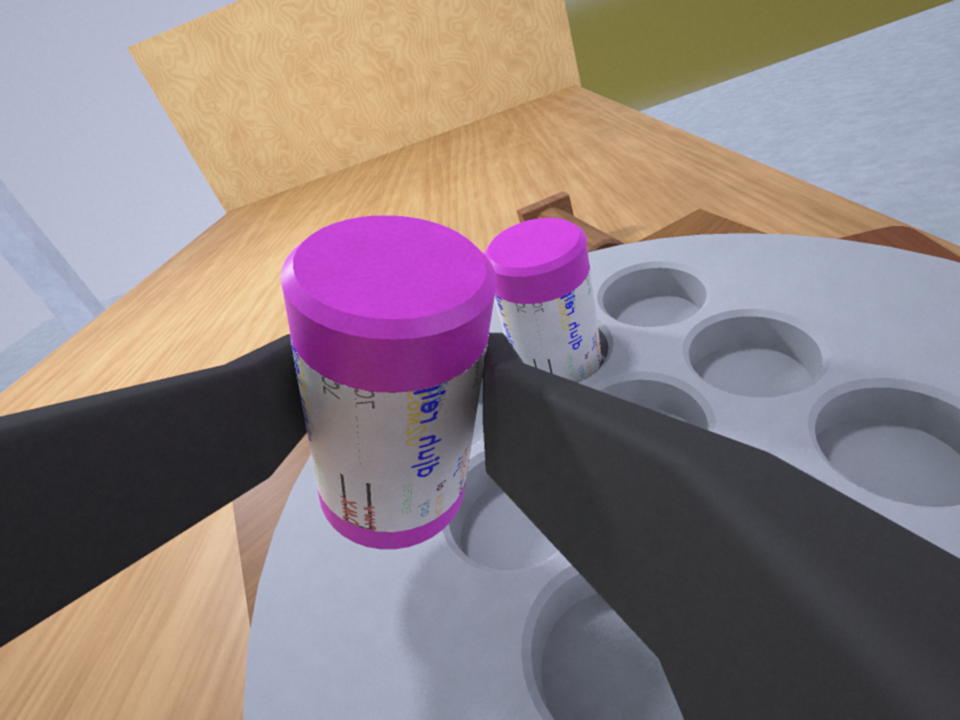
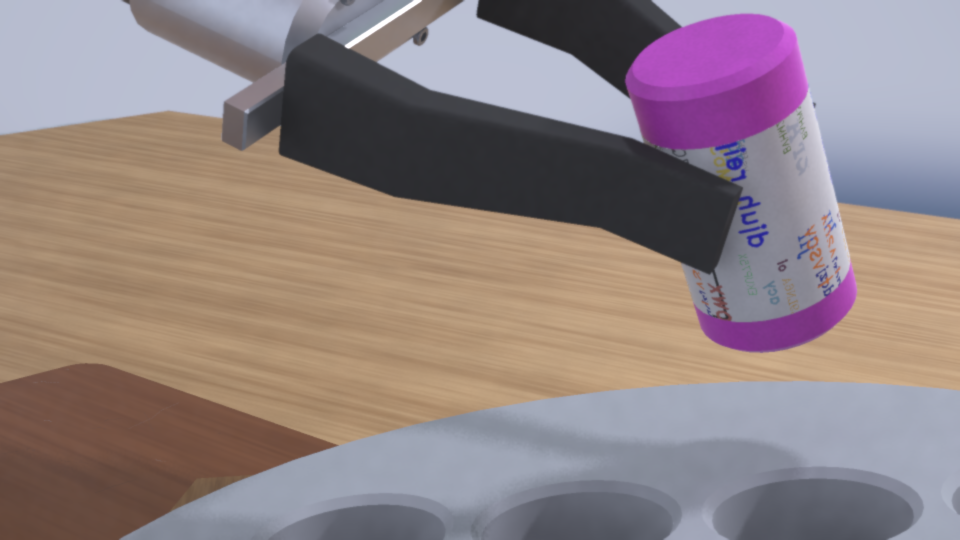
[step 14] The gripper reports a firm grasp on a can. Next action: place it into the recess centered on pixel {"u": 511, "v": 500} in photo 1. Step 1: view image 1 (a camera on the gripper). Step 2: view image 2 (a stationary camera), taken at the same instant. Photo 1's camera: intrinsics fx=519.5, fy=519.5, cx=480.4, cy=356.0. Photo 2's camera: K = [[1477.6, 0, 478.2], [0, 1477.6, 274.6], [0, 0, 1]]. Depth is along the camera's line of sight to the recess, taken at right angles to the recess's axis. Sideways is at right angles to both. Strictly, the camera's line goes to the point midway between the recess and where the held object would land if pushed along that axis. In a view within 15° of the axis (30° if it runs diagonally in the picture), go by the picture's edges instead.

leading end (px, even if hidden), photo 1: x=393, y=486
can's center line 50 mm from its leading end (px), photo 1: x=392, y=327
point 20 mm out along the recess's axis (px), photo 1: x=496, y=460
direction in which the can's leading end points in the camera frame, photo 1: [-0.11, 0.74, 0.67]
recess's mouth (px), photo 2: x=810, y=506
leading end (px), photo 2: x=778, y=310
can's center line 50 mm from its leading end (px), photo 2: x=723, y=110
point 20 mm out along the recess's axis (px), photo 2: x=804, y=414
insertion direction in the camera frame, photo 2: [0.11, 0.97, 0.23]
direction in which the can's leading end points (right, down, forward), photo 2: [0.32, 0.82, 0.47]
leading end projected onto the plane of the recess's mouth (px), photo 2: x=789, y=460
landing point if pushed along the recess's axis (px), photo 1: x=436, y=556
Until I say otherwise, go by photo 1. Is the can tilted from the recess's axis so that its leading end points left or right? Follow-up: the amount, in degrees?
left, 18°
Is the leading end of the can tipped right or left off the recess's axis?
left
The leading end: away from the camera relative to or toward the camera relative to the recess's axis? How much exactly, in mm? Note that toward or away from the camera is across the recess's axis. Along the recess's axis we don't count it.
toward, 4.4 mm
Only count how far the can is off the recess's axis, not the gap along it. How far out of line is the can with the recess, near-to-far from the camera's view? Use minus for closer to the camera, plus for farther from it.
-4.4 mm
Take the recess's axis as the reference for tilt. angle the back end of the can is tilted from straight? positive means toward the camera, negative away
+9°
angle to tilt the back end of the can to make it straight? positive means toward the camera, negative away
-9°
